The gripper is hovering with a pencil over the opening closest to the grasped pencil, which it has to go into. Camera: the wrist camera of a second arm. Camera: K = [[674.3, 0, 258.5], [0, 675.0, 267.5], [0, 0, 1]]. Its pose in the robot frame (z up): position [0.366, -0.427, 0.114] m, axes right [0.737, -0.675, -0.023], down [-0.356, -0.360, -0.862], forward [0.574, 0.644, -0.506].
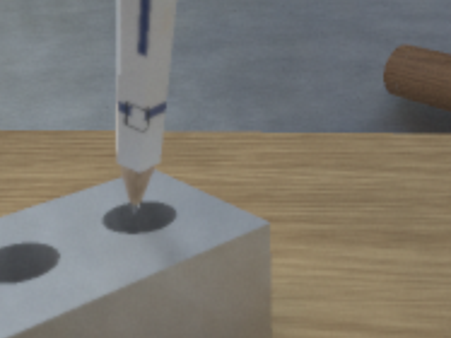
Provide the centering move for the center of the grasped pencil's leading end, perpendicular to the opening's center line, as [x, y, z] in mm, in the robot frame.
[0.1, -1.9, 0.0]
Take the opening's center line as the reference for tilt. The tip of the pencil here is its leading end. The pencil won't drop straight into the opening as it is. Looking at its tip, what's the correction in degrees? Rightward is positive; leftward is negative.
+6°
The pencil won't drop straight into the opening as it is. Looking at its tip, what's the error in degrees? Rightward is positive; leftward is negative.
-6°
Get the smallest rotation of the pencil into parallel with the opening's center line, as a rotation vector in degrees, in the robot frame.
[-31, 11, 0]
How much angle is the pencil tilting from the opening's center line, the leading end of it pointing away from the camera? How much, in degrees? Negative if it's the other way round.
32
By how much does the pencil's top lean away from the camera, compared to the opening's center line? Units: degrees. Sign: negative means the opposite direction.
-32
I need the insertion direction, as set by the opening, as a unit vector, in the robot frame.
[0.00, 0.00, -1.00]
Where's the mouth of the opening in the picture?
[139, 216]
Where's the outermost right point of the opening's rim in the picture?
[176, 212]
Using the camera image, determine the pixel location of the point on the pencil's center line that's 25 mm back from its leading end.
[138, 146]
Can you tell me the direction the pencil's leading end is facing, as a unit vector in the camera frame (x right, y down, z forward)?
[-0.19, 0.48, 0.86]
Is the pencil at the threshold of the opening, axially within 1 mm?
Yes
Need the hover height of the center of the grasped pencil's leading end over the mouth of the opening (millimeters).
0.4
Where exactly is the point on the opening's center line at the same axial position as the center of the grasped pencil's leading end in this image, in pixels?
[139, 215]
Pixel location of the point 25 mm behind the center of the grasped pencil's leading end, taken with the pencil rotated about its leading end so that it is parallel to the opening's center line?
[121, 111]
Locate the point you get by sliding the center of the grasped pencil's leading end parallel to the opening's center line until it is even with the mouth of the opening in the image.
[134, 214]
